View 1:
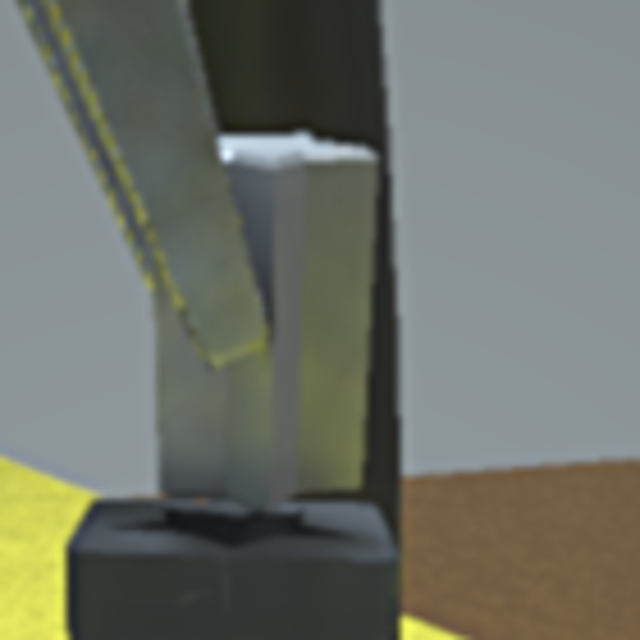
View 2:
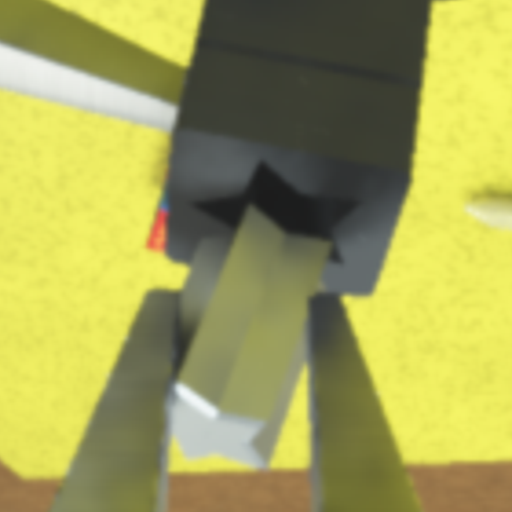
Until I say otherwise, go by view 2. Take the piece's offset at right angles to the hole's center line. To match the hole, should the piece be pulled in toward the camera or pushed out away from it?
Pulled in

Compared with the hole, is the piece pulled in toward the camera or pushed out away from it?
Pushed out

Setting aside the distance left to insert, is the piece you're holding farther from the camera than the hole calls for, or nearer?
Farther

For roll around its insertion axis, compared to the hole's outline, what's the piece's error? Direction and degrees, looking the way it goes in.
Counterclockwise 7°

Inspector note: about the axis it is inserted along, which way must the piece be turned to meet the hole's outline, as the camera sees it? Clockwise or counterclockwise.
clockwise

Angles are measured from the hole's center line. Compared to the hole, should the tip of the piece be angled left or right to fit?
Left.

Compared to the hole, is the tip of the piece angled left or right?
Right.

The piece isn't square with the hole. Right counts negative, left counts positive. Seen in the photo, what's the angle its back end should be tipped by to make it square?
-9°
